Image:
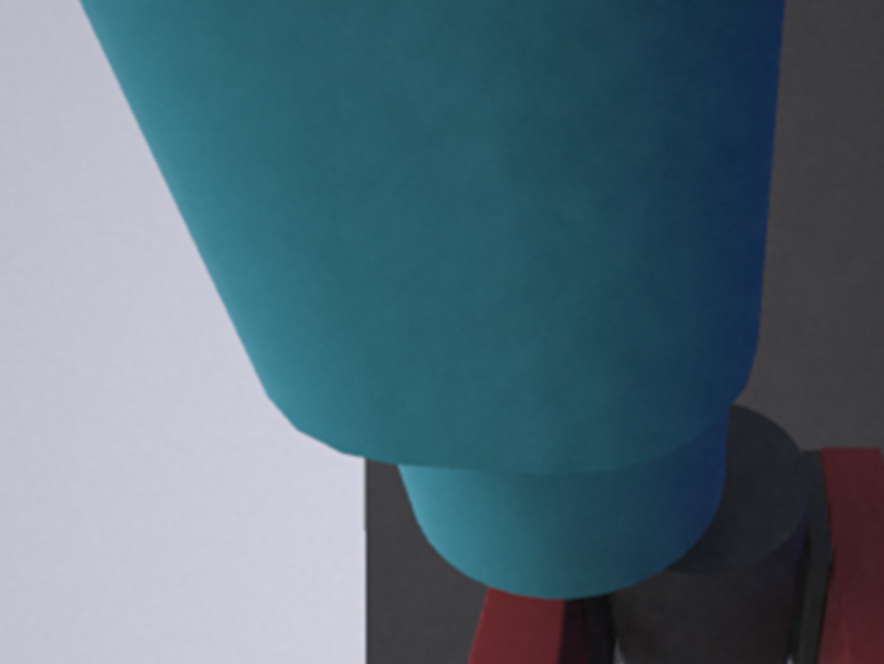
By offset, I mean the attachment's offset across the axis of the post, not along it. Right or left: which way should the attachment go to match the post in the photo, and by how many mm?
Right, 10.1 mm
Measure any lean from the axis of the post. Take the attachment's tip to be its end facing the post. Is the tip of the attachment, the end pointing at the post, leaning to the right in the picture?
No
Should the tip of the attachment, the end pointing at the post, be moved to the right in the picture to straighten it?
Yes
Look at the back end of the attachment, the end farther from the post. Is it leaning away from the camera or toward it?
Away
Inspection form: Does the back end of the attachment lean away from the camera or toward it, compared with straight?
The back end leans 2° away from the camera.
